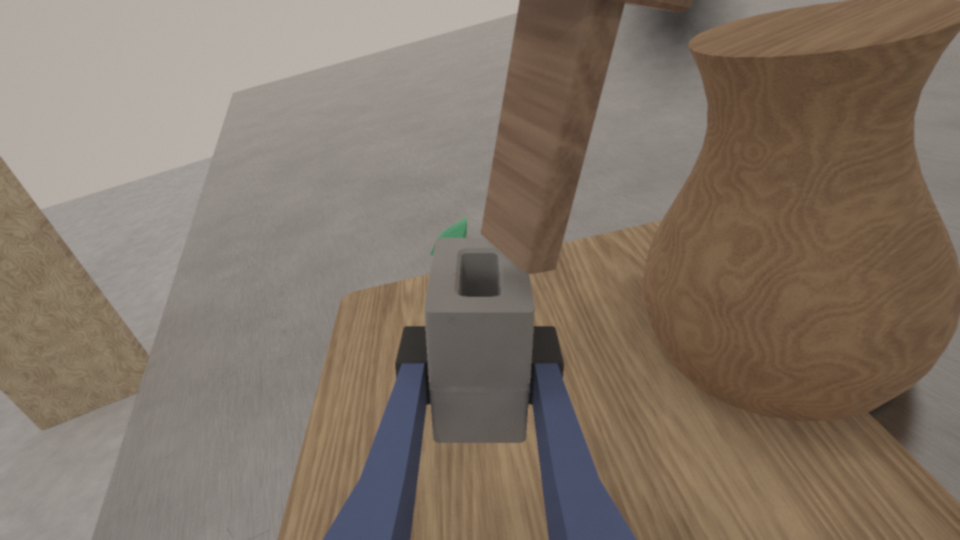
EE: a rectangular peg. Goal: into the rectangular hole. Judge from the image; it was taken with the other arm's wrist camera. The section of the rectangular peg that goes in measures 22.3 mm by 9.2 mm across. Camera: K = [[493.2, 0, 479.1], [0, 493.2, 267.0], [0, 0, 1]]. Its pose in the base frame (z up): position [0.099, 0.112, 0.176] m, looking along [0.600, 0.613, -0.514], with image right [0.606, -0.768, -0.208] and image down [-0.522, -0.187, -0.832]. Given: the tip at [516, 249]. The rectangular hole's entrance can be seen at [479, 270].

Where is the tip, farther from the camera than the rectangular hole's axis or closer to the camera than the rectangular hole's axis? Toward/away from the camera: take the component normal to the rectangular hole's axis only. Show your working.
Tip at [516, 249], rectangular hole at [479, 270]
Gap along the axis ≈ 9.0 mm
Pushed straight in, it lands at [515, 280]
Its miss has a component of 9.7 px closer to the camera
Scale that way ≈ 1.96 px/mm
Offset = 9.7 / 1.96 = 4.9 mm
So: closer
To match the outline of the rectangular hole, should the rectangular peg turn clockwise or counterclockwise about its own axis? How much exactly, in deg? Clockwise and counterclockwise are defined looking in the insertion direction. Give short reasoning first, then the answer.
Across its tip, its midline runs from [500, 251] to [531, 247]
Matched to the rectangular hole, that would run from [498, 247] to [534, 252]
So it's rolled about 30° counterclockwise
So: 30 degrees clockwise
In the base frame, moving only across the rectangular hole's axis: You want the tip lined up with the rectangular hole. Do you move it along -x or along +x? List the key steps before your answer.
Move right ≈ -9.3 mm, along [0.57, -0.79, -0.21]
Move farther from the camera ≈ 5.0 mm, along [0.80, 0.59, -0.04]
x: -9.3 × 0.57 + 5.0 × 0.8 = -1.3 mm
So: -x
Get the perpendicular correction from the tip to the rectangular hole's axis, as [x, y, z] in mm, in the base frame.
[-1.3, 10.3, 1.7]
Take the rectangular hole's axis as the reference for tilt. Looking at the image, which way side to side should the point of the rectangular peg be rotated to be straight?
Right
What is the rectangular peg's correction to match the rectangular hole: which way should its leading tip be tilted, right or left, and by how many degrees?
Right, 9 degrees
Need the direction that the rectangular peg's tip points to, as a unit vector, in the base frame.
[-0.25, 0.25, -0.94]
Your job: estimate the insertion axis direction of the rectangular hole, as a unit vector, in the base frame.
[-0.16, 0.14, -0.98]
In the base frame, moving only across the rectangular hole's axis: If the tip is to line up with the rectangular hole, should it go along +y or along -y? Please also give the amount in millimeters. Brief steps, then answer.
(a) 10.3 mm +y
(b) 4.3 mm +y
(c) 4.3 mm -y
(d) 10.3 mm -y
Move right ≈ -9.3 mm, along [0.57, -0.79, -0.21]
Move farther from the camera ≈ 5.0 mm, along [0.80, 0.59, -0.04]
y: -9.3 × -0.79 + 5.0 × 0.59 = 10.3 mm
So: a
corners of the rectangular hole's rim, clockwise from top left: [461, 249], [497, 249], [501, 294], [458, 294]
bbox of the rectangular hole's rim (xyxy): [458, 249, 501, 294]
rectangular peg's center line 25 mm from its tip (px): [537, 150]
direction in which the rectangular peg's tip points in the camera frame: [-0.15, 0.86, 0.49]
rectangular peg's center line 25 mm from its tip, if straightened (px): [520, 148]
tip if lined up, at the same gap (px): [479, 239]
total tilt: 9 degrees
